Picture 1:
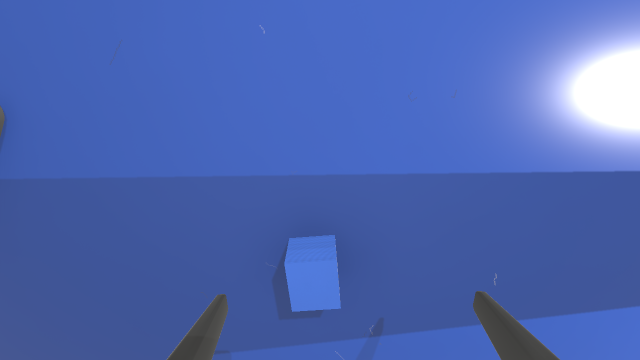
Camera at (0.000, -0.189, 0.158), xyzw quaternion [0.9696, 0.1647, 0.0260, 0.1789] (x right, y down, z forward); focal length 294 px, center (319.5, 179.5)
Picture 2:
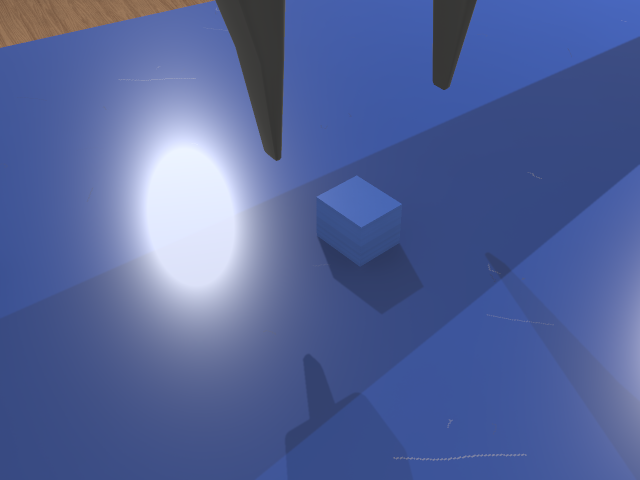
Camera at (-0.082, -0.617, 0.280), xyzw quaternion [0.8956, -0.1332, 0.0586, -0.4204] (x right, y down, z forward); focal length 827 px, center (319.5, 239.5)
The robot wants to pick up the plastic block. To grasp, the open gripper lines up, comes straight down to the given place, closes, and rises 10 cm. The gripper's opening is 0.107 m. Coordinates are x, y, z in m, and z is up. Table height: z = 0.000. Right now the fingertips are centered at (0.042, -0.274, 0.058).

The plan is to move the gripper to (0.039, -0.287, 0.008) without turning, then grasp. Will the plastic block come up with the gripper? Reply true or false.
true

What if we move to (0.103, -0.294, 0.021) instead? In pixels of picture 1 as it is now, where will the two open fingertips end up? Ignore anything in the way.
(337, 308) and (518, 306)

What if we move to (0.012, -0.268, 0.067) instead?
(147, 288) and (424, 285)

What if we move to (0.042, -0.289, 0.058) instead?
(220, 326) and (457, 323)
